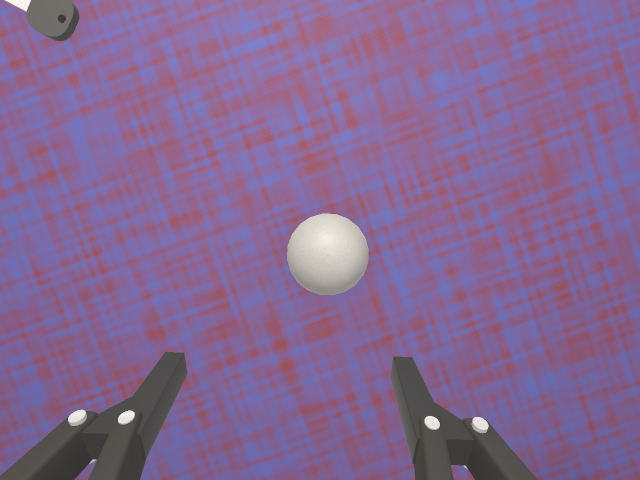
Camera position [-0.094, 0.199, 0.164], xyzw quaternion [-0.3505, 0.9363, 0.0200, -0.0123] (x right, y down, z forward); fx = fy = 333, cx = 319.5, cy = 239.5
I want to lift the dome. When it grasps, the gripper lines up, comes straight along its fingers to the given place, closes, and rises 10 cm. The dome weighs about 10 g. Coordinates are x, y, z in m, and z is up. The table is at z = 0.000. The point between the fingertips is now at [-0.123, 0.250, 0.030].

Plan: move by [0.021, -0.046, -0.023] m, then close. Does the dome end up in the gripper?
Yes

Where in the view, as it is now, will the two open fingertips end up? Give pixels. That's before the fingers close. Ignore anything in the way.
[234, 242] and [412, 247]

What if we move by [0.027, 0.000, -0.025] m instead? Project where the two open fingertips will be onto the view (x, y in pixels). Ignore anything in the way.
[164, 306] and [338, 309]

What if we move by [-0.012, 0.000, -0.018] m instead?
[220, 363] and [401, 366]

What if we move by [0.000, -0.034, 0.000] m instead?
[240, 300] and [447, 305]

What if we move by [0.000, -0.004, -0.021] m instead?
[208, 339] and [387, 342]

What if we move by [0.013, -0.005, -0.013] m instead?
[182, 323] and [371, 326]
